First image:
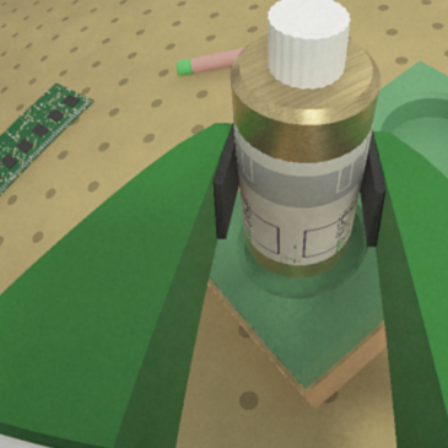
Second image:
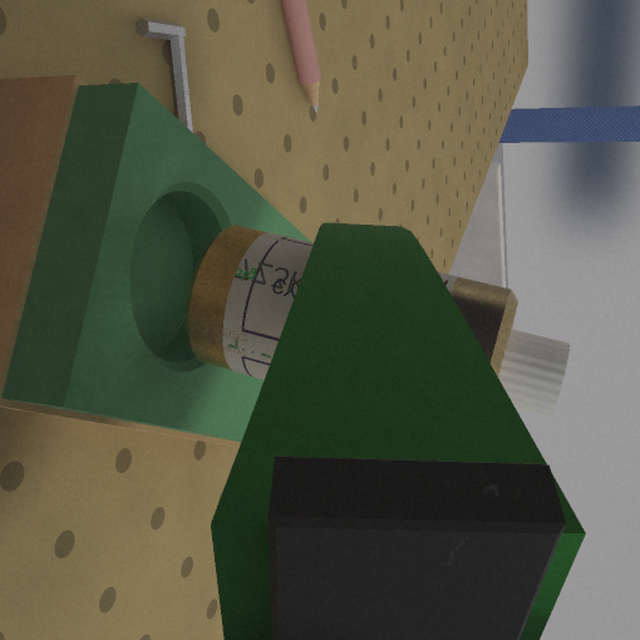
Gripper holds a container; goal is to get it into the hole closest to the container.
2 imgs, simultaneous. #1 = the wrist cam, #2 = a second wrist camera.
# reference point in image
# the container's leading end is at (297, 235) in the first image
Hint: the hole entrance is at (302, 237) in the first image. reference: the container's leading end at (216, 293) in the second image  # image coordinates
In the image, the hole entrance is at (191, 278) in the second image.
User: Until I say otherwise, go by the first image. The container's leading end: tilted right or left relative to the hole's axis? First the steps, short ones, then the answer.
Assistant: Leading end at (297, 235)
50 mm back along its center line: (303, 117)
If it were straight, that would be at (258, 119)
The difference has a component of 43.3 px right
At about 4.34 px/mm, that's 43.3 / 4.34 = 10.0 mm
Its tail end leans asin(10.0 / 50) = 12° that way, so its leading end points left
So: left

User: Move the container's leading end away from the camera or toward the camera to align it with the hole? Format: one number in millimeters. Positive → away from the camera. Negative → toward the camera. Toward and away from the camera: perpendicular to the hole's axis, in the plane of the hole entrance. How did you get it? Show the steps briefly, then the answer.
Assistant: The first image: leading end at (297, 235), hole at (302, 237)
The second image: leading end at (216, 293), hole at (191, 278)
Let g be the gap along the axis, d the offset away from the first image's camera, and s the offset to the right in the first image
s ≈ -1.3 mm
In the first image it looks 1.1 mm out along the axis: 0.55 g + 0.83 d + 0.01 s = 1.1
In the second image it looks 5.6 mm out along the axis: 0.83 g + 0.35 d + 0.43 s = 5.6
Solving: g = 9.5 mm, d = -5.0 mm
So: 5.0
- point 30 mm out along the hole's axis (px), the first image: (283, 181)
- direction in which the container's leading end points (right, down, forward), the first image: [-0.06, 0.66, 0.75]
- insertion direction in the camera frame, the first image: [0.15, 0.65, 0.75]
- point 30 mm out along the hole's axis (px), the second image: (307, 285)
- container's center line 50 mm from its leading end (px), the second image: (429, 347)
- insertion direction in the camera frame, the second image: [-0.94, -0.09, 0.33]
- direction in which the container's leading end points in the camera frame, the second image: [-0.95, -0.25, 0.20]
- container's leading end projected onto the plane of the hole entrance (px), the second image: (180, 290)
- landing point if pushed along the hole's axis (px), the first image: (302, 250)

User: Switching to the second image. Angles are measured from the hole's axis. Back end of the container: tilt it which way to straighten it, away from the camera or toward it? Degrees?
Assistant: Toward the camera, 7°

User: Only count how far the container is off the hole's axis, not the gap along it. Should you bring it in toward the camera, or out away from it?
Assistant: Out away from it

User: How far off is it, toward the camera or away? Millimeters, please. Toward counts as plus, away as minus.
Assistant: +4.1 mm
